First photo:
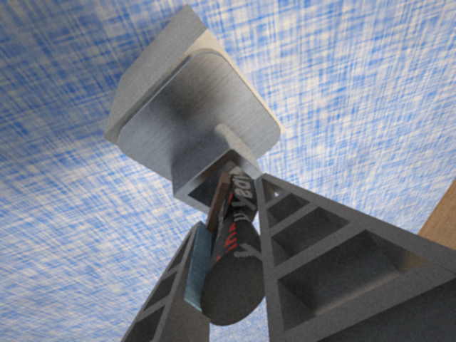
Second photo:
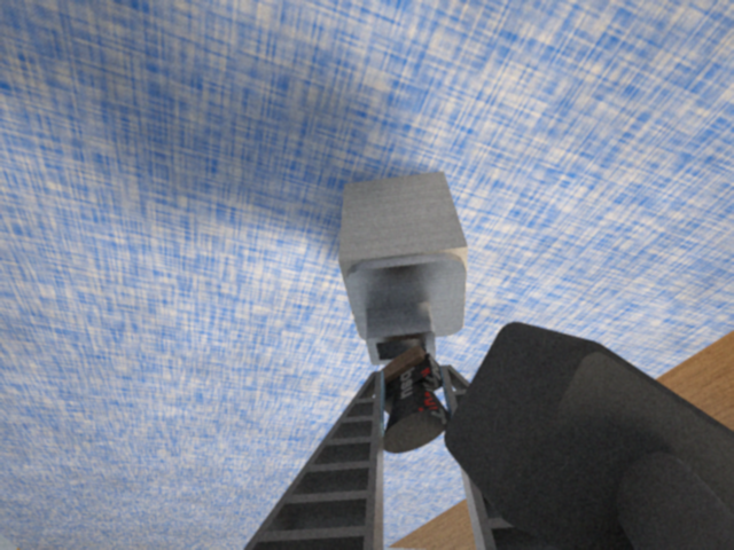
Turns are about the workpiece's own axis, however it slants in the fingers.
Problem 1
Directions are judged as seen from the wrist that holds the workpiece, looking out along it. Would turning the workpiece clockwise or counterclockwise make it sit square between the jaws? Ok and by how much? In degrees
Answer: Clockwise, 32 deg
